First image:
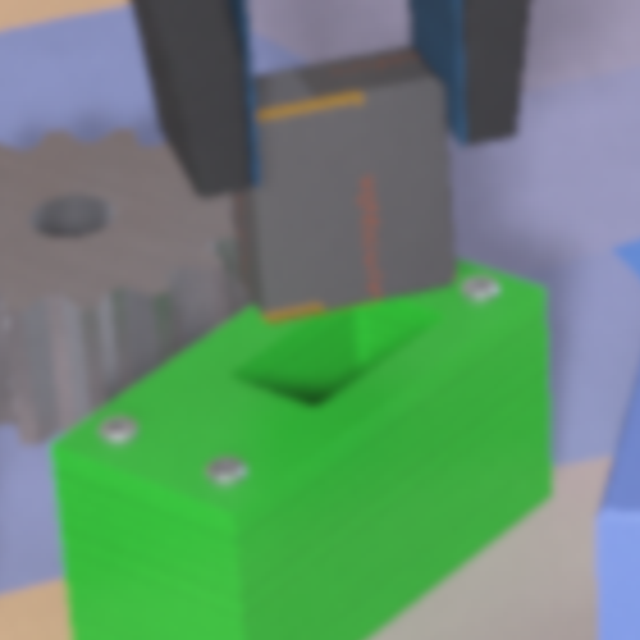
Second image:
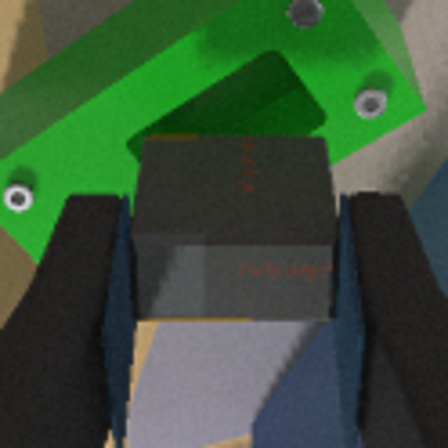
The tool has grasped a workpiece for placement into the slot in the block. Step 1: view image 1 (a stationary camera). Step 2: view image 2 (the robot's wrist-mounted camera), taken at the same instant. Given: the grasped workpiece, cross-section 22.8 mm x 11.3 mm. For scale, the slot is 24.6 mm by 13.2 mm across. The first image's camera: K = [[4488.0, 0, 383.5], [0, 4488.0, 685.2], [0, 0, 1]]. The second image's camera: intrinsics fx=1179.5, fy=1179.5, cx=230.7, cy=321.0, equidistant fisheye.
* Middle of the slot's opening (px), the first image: (337, 345)
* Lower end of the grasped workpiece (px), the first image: (348, 288)
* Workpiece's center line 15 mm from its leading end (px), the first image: (339, 168)
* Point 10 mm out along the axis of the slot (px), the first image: (332, 269)
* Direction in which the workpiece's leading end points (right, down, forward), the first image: [0.07, 0.84, 0.53]
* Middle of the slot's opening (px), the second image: (225, 131)
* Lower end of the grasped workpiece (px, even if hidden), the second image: (235, 172)
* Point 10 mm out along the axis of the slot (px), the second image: (225, 168)
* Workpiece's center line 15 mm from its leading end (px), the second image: (234, 232)
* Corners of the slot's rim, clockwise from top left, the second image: (121, 142), (275, 44), (331, 120), (180, 211)
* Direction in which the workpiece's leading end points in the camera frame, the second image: [0.01, -0.56, 0.83]
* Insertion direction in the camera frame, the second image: [0.00, -0.60, 0.80]
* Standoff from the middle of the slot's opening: 8.2 mm
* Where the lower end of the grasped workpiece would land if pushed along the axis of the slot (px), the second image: (235, 142)
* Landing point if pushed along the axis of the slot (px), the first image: (352, 350)
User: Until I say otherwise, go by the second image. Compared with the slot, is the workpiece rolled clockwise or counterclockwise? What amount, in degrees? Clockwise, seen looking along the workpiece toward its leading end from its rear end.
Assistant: 35° clockwise
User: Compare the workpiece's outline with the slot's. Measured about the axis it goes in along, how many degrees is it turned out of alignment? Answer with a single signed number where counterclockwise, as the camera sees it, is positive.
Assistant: -35 degrees
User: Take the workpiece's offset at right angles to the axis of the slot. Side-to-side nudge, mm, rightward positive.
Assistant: -1.3 mm
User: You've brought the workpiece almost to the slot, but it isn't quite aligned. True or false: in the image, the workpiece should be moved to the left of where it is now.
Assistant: True
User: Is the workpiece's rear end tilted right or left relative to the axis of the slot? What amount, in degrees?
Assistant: 0°
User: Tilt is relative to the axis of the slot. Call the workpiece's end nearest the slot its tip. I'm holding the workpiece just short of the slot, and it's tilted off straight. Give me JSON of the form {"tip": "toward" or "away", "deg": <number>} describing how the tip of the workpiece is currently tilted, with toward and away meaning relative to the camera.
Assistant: {"tip": "away", "deg": 3}
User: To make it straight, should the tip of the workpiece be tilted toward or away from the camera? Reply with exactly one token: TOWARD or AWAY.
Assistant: TOWARD
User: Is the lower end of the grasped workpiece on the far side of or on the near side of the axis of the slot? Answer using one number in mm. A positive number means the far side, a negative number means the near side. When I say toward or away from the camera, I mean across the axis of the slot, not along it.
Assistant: +1.6
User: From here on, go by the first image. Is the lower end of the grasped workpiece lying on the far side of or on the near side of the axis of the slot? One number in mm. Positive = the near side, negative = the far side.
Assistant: +1.3
